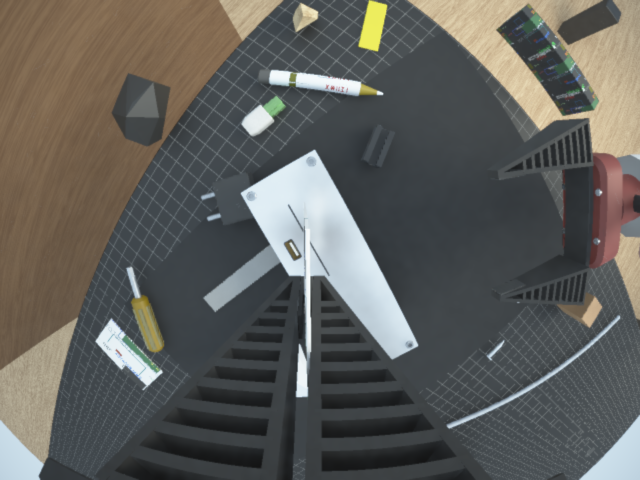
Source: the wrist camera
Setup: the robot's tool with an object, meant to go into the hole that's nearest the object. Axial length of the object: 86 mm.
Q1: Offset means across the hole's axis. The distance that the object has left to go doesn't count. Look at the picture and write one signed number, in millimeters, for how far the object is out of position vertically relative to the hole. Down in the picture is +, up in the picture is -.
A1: -1 mm
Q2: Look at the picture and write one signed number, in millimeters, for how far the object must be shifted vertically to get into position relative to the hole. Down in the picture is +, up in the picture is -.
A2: +1 mm
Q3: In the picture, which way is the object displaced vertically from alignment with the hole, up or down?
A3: Up
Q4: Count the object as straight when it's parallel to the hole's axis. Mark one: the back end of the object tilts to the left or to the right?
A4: right
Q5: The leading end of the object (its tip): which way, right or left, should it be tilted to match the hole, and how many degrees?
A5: Right, 3°
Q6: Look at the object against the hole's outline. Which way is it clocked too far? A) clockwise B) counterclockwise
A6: A
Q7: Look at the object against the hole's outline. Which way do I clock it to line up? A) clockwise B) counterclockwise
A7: B
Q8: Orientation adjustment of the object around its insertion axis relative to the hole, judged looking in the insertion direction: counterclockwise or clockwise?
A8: counterclockwise
